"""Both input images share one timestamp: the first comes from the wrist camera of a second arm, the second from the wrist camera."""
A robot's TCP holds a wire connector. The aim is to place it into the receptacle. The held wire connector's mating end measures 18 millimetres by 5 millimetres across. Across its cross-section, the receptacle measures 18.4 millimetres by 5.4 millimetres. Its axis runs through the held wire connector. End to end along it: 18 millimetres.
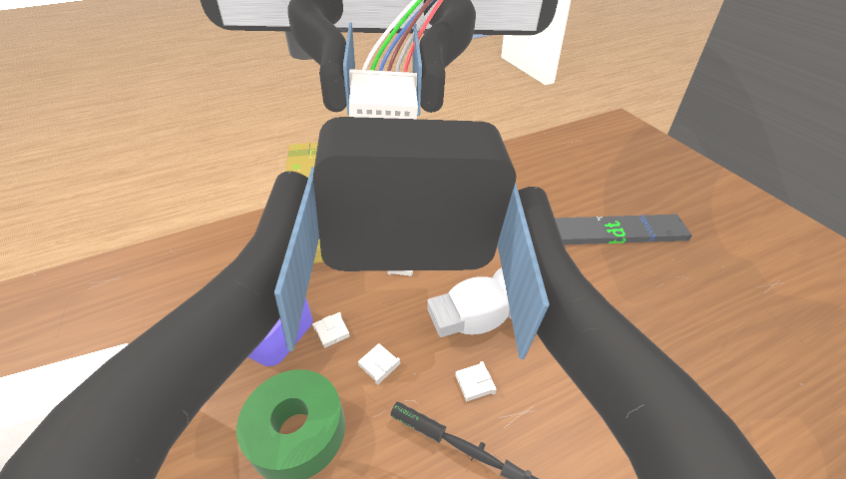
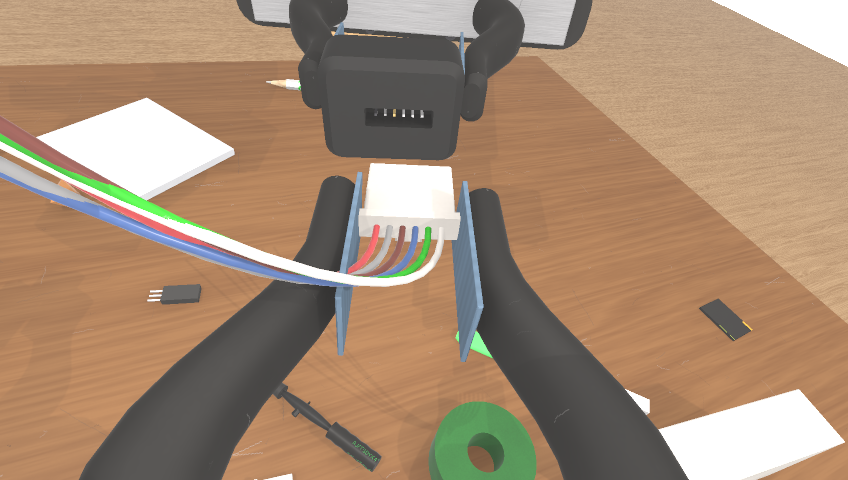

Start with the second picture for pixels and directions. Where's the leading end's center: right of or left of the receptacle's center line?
right

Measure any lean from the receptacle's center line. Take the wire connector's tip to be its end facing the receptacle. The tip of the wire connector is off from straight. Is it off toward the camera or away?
away

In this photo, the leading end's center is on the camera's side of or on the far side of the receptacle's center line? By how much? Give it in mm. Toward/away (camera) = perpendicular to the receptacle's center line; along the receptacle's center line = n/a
1.2 mm to the camera's side

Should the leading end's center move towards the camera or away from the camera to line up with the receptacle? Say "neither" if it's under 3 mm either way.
neither

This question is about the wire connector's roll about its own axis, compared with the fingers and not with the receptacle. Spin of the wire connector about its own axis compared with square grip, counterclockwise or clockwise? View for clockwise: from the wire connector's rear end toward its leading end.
counterclockwise

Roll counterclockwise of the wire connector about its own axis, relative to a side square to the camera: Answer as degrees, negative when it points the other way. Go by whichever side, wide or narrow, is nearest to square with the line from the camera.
-1
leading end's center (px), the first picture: (383, 112)
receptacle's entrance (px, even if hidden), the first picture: (399, 174)
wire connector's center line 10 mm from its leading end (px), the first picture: (383, 94)
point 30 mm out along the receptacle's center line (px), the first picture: (393, 110)
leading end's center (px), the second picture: (410, 173)
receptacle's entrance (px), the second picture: (398, 118)
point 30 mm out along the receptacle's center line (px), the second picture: (397, 189)
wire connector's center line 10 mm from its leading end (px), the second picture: (409, 201)
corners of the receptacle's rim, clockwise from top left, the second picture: (364, 107), (433, 110), (432, 128), (364, 126)
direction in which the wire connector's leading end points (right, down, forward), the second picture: [-0.01, -0.69, 0.73]
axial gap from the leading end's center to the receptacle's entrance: 25.9 mm
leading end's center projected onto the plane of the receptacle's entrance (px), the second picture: (410, 114)
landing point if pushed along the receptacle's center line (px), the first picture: (386, 169)
